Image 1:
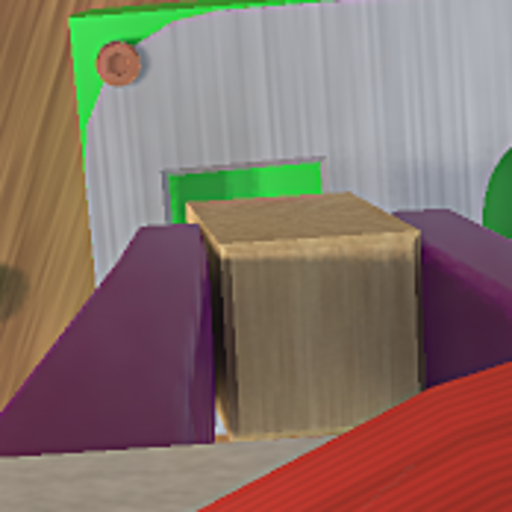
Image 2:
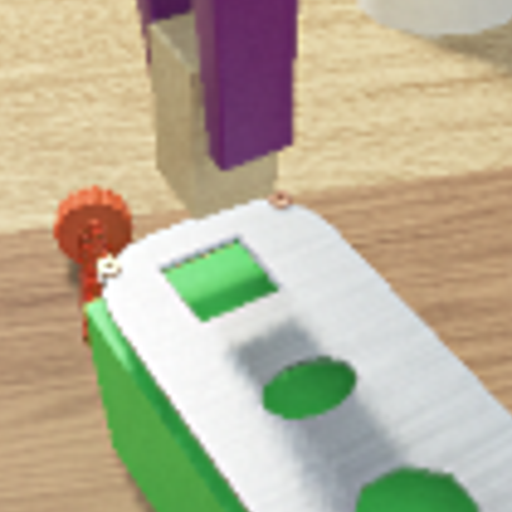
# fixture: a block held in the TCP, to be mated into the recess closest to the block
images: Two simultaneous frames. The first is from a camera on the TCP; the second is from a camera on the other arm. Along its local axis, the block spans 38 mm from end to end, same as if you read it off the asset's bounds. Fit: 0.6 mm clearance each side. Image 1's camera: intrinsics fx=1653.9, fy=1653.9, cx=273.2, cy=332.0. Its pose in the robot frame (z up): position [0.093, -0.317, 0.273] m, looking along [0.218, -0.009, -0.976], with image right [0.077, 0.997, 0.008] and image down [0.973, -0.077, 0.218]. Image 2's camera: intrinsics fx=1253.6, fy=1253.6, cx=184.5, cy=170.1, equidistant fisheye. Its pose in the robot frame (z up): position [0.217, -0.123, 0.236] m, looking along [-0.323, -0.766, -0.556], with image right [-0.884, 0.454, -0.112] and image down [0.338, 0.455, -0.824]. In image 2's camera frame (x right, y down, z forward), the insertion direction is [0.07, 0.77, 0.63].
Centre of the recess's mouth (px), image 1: (251, 245)
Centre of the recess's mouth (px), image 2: (219, 277)

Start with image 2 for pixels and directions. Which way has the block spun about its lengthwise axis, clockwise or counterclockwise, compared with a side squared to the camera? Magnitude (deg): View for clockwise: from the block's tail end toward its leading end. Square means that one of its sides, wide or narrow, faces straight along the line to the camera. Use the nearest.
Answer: Counterclockwise, 26.4°
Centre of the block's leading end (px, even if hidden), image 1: (271, 277)

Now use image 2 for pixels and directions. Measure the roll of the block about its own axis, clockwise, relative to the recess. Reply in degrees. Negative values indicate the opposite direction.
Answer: 1.7
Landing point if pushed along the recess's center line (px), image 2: (221, 275)
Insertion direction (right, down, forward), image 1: [-0.11, -0.21, 0.97]
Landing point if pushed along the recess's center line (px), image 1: (250, 241)
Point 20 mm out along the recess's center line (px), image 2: (215, 208)
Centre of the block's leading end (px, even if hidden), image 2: (215, 184)
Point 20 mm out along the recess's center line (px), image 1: (267, 272)
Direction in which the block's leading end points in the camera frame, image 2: [0.03, 0.77, 0.64]
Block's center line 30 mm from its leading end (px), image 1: (313, 323)

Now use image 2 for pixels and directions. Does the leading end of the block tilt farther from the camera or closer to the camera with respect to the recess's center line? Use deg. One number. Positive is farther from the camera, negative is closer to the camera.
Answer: 0.9
